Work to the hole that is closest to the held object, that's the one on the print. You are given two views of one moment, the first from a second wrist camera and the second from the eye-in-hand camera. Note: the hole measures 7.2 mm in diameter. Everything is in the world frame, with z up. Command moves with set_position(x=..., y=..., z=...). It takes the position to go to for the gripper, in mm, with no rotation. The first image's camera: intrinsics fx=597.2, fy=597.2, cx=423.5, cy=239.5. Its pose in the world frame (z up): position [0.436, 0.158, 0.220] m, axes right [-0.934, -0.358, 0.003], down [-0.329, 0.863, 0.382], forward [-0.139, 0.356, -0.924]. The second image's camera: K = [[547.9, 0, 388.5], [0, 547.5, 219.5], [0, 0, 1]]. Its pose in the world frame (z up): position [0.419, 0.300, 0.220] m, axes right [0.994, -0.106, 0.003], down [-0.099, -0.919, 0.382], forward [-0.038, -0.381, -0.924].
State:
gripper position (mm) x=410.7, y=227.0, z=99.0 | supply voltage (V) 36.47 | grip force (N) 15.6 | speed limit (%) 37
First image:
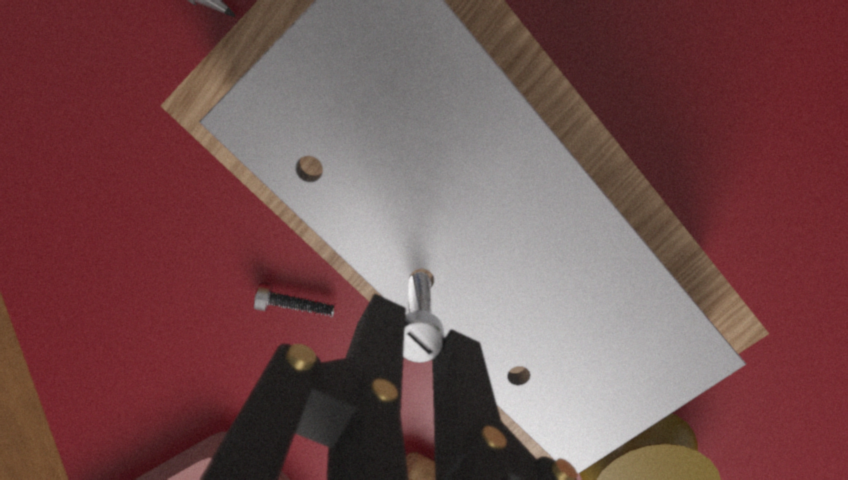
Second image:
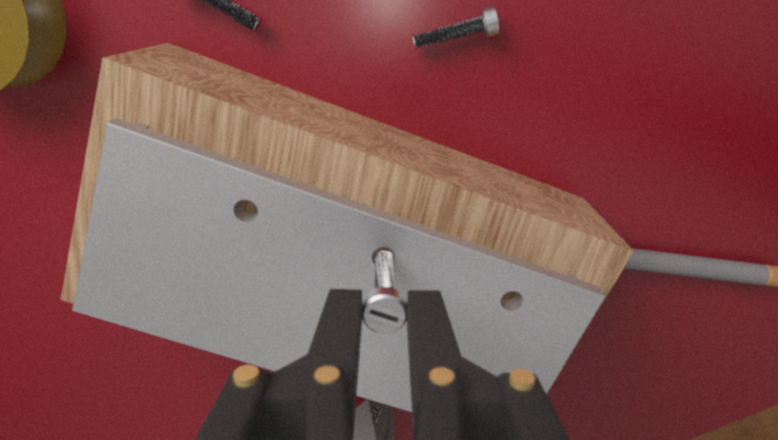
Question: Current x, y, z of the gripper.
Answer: x=410.7, y=227.0, z=99.0
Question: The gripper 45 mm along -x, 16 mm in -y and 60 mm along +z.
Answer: set_position(x=365.7, y=211.0, z=159.0)
